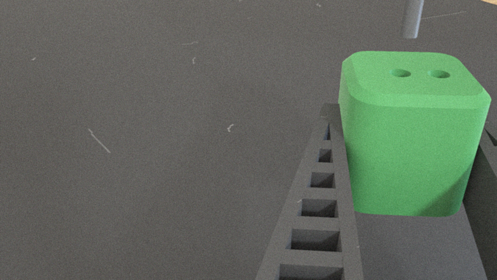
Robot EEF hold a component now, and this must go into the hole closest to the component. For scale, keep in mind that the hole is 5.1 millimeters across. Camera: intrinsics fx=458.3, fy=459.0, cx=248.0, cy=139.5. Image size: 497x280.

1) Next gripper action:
It's lined up and straight, so push it straight in.
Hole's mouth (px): (399, 73)
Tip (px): (407, 35)
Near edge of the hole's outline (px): (399, 77)
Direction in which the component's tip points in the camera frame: [0.00, 0.86, 0.51]
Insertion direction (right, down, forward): [0.01, 0.86, 0.51]
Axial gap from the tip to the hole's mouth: 9.1 mm
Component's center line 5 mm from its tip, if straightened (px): (411, 13)
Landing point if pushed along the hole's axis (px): (401, 73)
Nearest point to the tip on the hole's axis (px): (406, 35)
